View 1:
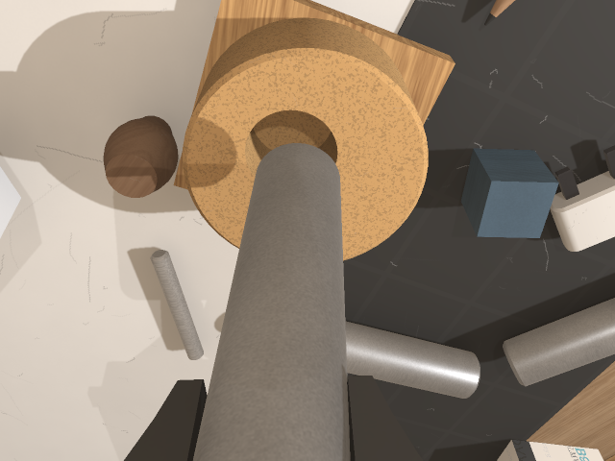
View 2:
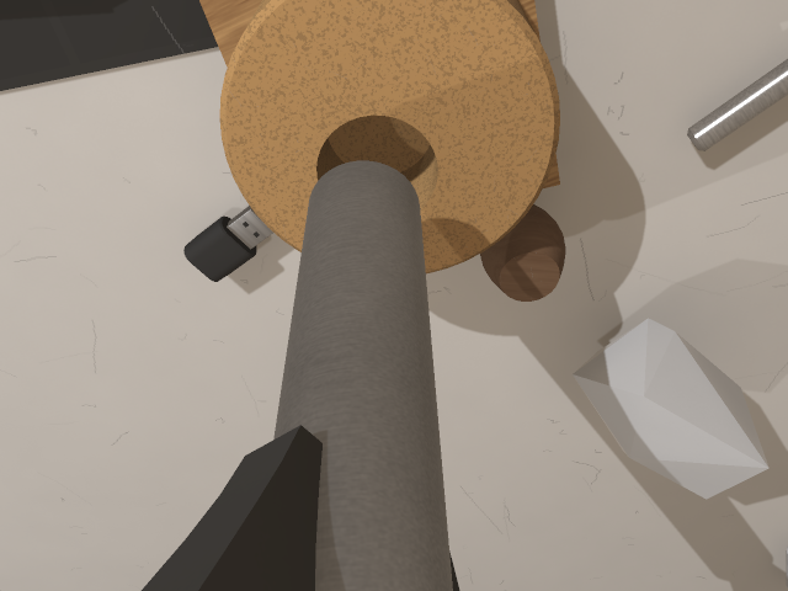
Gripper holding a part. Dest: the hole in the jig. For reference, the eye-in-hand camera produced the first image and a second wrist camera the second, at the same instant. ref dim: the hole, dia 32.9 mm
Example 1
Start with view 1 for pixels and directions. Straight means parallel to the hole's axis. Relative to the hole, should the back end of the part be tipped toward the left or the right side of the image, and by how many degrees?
Toward the right side, 2 degrees
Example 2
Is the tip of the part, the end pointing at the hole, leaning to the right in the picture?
Yes
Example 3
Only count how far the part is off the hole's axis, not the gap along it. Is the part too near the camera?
Yes
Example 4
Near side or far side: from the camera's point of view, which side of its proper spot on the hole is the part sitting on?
Near side
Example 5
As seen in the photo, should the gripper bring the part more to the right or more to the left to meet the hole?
It should bring it more to the left.
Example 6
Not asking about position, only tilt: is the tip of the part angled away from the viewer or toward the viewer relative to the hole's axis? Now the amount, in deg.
0°
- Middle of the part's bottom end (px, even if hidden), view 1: x=298, y=178
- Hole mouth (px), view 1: x=291, y=153
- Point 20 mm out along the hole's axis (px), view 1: x=290, y=182
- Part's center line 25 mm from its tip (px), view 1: x=294, y=222
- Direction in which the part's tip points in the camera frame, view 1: [0.02, -0.58, 0.81]
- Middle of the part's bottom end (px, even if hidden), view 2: x=364, y=206
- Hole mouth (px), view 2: x=377, y=173
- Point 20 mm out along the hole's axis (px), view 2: x=375, y=210
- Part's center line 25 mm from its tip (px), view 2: x=362, y=266
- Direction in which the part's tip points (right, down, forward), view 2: [-0.03, -0.63, 0.77]
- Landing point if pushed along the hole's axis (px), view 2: x=367, y=169
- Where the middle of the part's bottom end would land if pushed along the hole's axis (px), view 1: x=298, y=150
